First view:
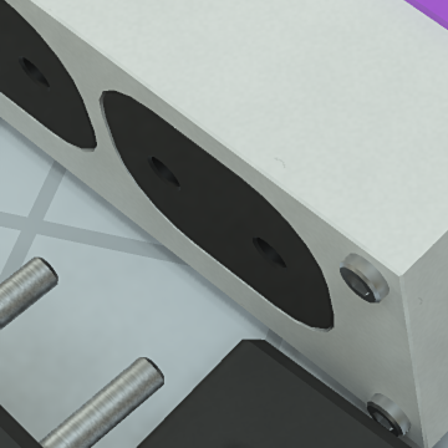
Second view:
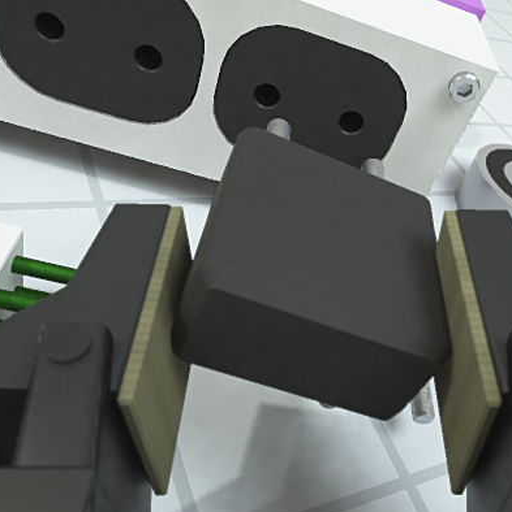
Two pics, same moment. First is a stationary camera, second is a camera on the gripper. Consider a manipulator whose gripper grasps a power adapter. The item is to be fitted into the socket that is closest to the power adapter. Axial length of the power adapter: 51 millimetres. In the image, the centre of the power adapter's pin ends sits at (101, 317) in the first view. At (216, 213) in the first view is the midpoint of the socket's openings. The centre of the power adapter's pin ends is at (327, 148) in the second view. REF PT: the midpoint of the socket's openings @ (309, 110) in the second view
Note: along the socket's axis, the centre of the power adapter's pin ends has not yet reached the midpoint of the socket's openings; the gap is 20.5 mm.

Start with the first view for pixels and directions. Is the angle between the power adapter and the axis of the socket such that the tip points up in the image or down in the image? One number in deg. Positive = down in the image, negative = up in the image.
3

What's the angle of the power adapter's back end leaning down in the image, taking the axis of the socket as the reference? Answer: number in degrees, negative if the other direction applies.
-3

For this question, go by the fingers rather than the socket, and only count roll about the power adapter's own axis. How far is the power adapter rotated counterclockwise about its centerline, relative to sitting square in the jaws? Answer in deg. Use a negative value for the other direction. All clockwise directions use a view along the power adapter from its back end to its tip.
-22

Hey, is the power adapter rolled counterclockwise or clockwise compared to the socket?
clockwise

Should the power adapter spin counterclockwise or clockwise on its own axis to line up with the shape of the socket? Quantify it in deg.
counterclockwise, 5°

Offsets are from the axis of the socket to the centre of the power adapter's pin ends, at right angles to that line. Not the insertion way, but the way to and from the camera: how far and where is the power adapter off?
5.4 mm too close to the camera

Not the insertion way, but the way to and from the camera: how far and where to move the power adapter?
5.4 mm farther from the camera
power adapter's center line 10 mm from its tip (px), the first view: (34, 372)
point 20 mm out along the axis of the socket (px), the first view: (97, 321)
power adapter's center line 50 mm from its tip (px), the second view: (308, 354)
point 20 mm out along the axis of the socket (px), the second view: (306, 162)
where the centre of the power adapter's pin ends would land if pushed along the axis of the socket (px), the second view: (328, 94)
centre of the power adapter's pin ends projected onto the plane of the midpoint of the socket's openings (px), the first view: (224, 204)
